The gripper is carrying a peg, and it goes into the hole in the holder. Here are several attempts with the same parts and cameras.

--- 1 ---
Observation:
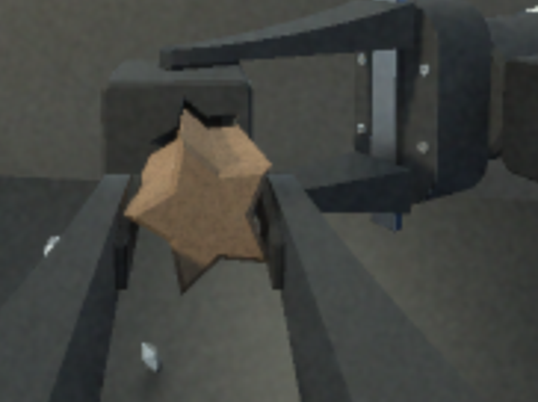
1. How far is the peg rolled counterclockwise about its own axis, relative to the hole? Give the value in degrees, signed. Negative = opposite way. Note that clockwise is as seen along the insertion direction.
0

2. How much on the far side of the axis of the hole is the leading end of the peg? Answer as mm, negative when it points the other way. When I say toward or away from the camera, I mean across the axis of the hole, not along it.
0

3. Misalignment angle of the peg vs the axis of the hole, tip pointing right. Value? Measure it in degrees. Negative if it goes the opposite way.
-1

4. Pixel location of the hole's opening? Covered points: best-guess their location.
(199, 142)

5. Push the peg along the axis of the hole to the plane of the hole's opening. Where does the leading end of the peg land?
(199, 143)

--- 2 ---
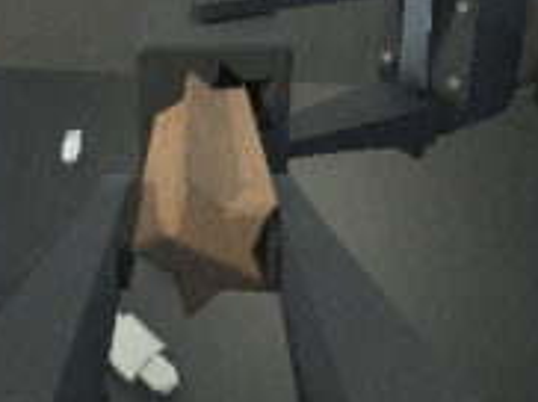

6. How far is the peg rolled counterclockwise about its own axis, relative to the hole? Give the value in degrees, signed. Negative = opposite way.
0

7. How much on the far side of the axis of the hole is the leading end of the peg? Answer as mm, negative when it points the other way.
-2

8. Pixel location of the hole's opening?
(236, 105)

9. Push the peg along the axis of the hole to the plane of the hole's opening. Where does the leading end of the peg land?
(204, 103)

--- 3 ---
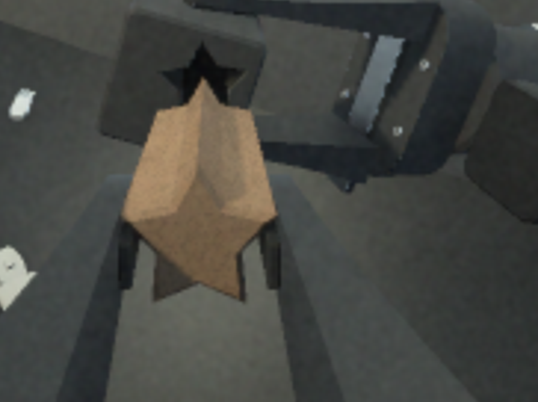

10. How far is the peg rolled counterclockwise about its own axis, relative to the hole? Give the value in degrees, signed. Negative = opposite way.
-1

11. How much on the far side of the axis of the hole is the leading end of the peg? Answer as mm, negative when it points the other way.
3

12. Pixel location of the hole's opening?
(203, 86)

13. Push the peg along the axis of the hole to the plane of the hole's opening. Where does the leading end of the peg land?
(205, 95)

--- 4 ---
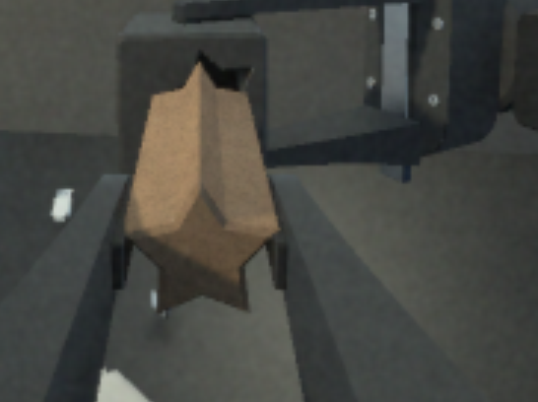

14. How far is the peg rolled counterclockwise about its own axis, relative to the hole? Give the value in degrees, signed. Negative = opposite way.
-17

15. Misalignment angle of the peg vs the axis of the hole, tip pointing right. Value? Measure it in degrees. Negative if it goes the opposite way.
0

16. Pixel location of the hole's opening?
(214, 94)

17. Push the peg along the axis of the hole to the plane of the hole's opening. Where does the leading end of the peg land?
(200, 95)

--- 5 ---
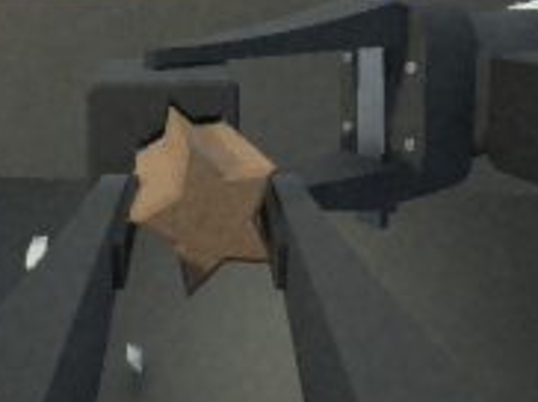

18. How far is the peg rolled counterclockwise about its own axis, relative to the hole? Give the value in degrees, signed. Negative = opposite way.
0

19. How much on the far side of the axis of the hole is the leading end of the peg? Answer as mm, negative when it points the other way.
0

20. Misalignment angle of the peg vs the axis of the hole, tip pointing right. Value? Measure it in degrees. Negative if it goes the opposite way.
-3

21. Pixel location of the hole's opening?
(185, 143)

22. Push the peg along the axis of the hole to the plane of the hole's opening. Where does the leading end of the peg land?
(185, 143)

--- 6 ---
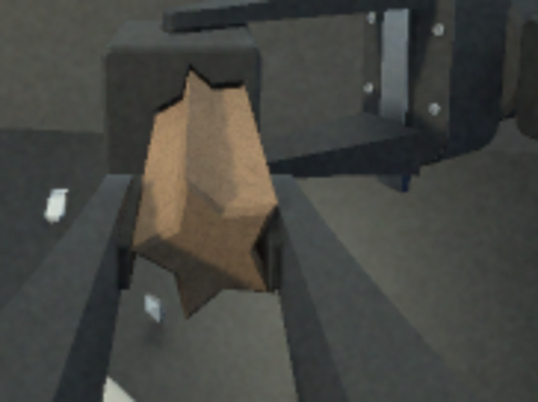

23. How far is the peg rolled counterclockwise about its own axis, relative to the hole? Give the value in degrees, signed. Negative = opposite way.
0

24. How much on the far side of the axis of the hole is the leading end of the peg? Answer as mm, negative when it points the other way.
0

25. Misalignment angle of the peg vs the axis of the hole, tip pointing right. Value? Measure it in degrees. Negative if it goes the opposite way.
0

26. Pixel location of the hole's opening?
(204, 110)

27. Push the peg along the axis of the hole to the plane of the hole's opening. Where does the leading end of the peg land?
(204, 110)
